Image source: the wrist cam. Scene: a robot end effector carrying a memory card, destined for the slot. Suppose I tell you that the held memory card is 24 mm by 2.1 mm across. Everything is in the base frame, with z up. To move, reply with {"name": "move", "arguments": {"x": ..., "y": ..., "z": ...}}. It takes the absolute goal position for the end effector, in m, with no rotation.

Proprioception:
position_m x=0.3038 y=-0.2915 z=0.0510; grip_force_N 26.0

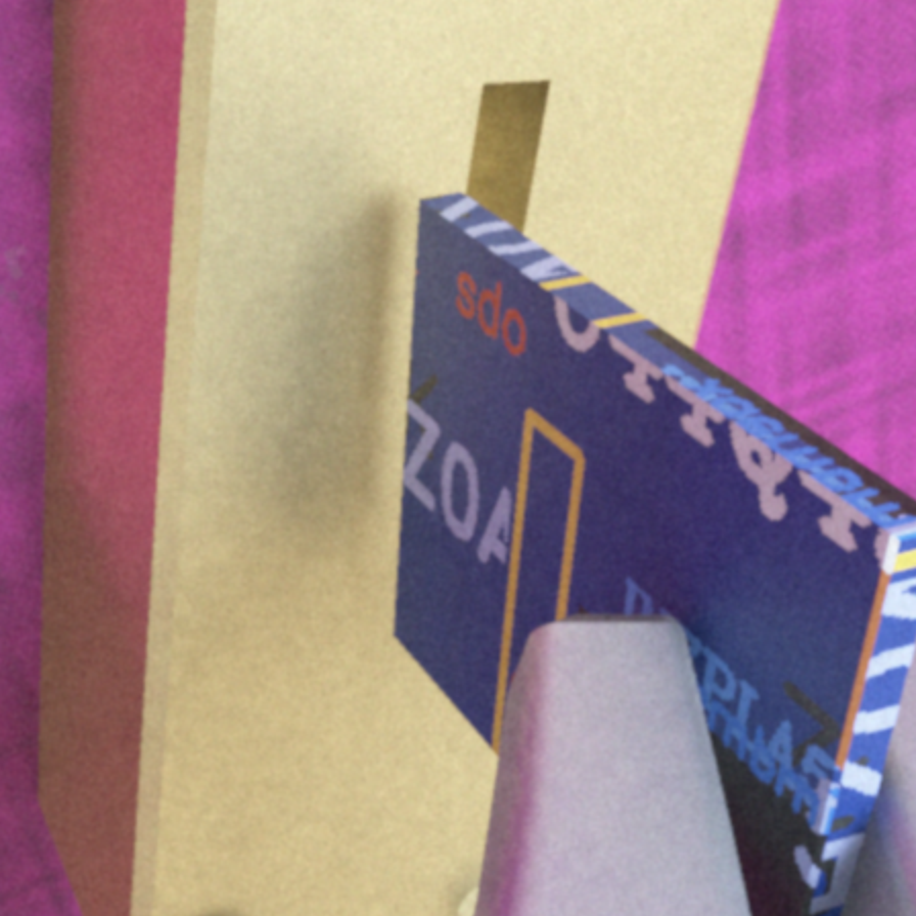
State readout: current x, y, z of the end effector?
x=0.3038 y=-0.2915 z=0.0510
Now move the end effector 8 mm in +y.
{"name": "move", "arguments": {"x": 0.3038, "y": -0.2835, "z": 0.0510}}
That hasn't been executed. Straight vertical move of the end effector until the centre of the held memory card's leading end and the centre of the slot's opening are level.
{"name": "move", "arguments": {"x": 0.3038, "y": -0.2915, "z": 0.0463}}
